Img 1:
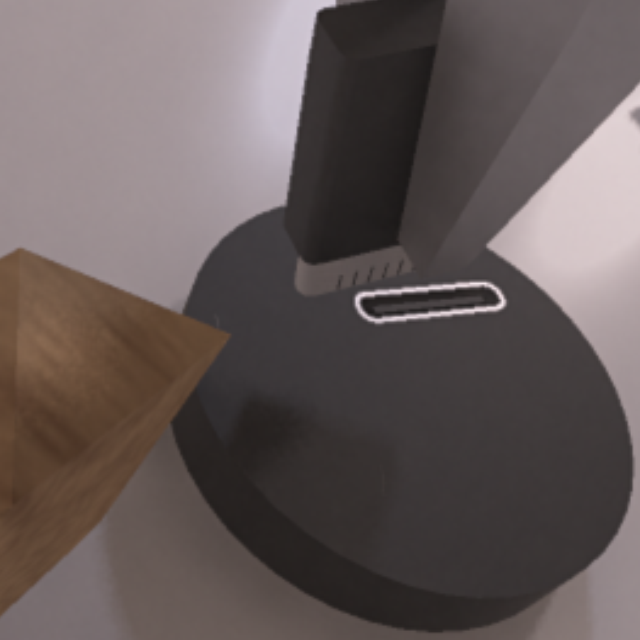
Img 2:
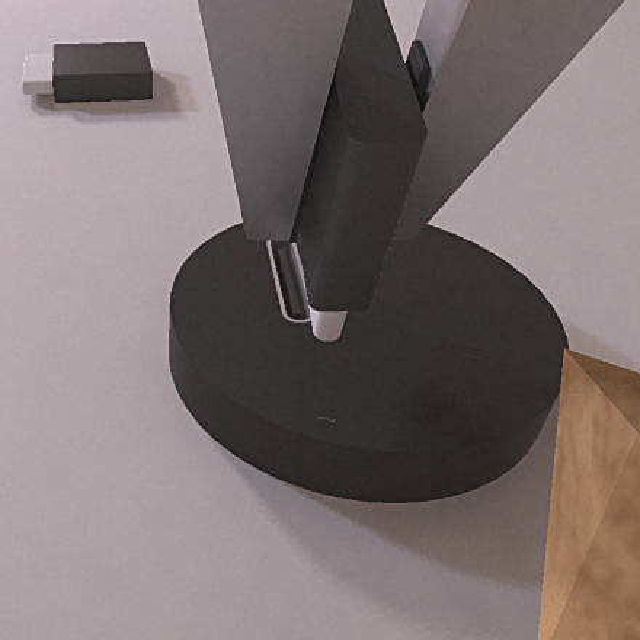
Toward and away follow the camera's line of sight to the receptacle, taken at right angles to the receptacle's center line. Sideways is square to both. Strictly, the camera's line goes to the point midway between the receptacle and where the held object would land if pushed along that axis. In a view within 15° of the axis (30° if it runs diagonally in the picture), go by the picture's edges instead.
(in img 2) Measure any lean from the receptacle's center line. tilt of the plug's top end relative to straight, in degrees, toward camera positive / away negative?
+14°

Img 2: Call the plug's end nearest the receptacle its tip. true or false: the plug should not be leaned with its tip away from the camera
true

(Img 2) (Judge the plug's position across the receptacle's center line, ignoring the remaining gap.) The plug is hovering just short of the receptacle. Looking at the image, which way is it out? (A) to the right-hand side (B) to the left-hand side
A

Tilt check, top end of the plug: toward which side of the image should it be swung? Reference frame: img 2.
Left

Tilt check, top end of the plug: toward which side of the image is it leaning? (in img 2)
Right

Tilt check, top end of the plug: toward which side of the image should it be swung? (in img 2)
Left

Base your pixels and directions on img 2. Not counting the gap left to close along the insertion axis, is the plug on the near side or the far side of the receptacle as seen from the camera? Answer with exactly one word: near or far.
near

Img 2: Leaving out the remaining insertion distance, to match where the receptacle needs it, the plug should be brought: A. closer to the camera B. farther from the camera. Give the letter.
B

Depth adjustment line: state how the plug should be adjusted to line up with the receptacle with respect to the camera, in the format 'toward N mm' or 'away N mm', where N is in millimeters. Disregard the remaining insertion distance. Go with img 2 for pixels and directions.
away 16.6 mm
